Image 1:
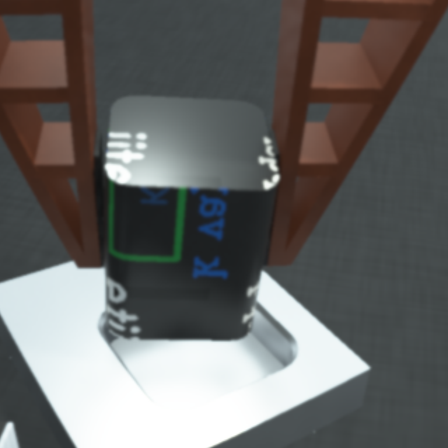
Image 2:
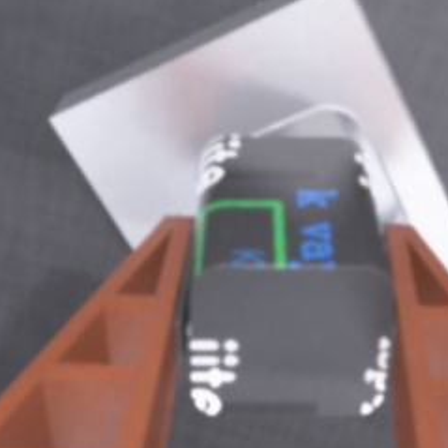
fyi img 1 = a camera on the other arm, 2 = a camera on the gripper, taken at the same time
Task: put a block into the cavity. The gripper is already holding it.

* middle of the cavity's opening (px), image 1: (196, 335)
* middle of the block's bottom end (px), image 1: (177, 288)
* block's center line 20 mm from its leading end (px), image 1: (184, 206)
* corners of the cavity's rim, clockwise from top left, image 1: (92, 315), (220, 270), (306, 354), (166, 415)
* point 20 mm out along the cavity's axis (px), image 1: (197, 252)
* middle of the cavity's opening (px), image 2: (303, 206)
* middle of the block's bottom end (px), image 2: (283, 207)
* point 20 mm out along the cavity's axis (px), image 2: (302, 266)
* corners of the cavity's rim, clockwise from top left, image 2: (186, 169), (346, 99), (416, 242), (264, 302)
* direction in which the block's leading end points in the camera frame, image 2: [-0.03, -0.54, 0.84]
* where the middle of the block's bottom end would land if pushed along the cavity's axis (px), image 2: (284, 184)
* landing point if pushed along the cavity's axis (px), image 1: (177, 321)
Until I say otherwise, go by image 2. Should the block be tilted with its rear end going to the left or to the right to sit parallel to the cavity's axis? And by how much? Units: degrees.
3° left
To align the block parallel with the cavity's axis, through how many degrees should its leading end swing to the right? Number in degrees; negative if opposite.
3
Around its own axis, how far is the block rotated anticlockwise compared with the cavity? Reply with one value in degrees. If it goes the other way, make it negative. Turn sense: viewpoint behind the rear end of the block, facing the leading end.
-28
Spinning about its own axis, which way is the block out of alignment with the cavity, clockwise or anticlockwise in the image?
It's out clockwise.
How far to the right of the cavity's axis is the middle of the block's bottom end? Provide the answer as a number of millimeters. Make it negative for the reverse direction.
-3
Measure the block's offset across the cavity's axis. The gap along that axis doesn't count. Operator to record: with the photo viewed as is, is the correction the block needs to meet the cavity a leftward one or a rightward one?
Rightward
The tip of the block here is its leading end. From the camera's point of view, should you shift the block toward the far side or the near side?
The far side
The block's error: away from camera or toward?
Toward the camera.
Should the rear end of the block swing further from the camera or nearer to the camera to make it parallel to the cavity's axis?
nearer
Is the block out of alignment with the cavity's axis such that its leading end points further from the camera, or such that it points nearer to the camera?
nearer
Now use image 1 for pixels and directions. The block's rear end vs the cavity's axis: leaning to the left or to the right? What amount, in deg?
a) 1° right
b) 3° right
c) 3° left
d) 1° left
b
